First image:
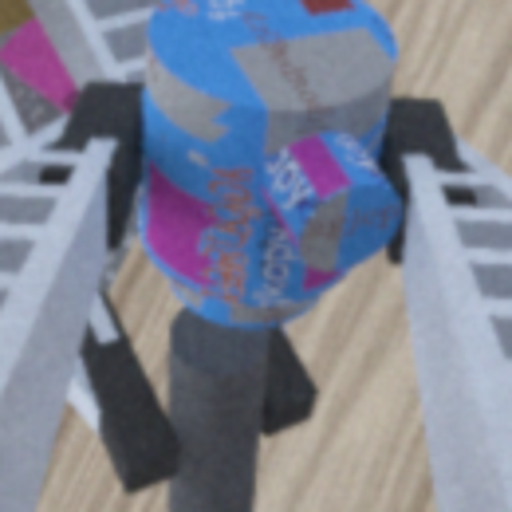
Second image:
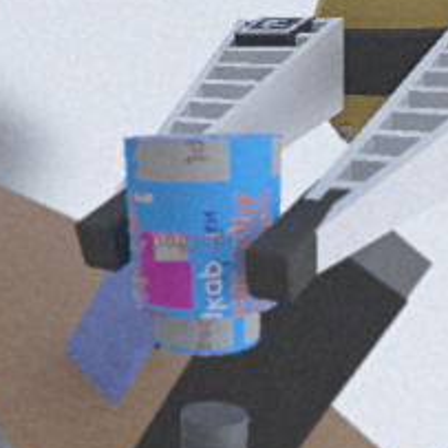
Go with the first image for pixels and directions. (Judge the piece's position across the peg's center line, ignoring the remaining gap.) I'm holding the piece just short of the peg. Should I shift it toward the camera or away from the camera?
I should shift it away from the camera.

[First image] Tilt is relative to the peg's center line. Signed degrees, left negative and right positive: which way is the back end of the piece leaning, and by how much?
+2.1°

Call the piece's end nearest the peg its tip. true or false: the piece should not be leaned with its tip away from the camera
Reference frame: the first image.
false

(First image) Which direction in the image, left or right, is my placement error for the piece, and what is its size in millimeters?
Right, 3.2 mm
